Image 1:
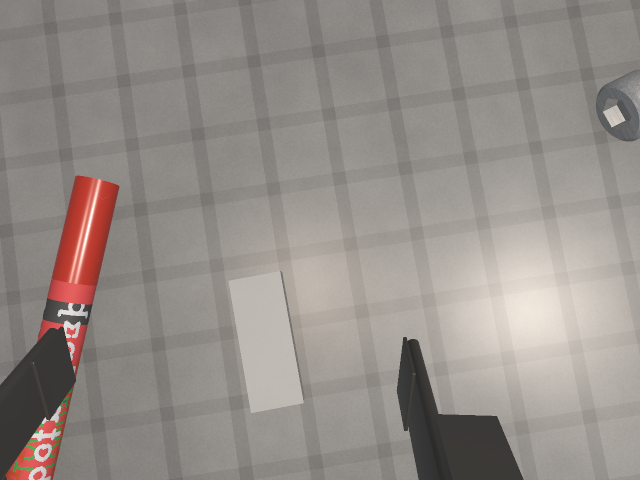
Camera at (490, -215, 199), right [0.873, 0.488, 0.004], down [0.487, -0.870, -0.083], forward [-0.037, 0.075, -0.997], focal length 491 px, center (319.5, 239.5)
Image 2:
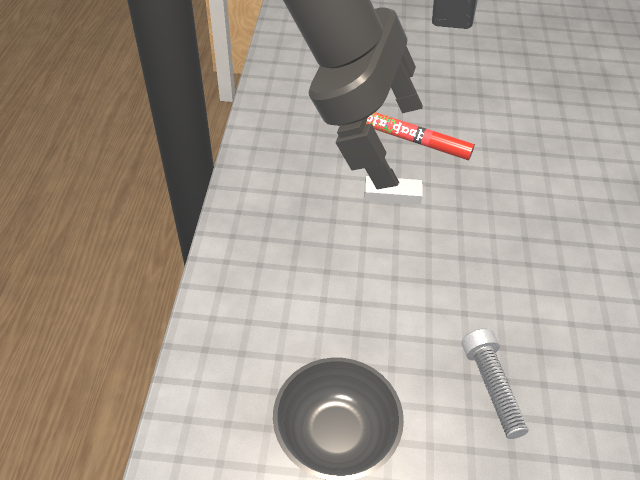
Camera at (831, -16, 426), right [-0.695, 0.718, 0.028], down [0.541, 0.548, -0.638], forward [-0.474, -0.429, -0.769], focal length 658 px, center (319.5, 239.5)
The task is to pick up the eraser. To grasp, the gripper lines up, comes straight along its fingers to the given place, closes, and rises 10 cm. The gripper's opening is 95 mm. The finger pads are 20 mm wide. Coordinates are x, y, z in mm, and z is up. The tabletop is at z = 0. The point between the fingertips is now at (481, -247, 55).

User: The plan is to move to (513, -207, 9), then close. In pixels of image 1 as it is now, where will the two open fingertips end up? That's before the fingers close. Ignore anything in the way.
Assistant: (256, 285) and (503, 293)

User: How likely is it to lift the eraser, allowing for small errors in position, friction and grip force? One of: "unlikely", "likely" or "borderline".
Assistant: unlikely

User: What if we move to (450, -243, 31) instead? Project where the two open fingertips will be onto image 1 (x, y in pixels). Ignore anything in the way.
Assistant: (35, 289) and (314, 297)

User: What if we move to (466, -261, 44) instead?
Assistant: (23, 365) and (330, 374)

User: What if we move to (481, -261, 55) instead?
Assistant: (44, 397) and (376, 407)

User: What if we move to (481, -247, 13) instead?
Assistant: (126, 337) and (381, 345)
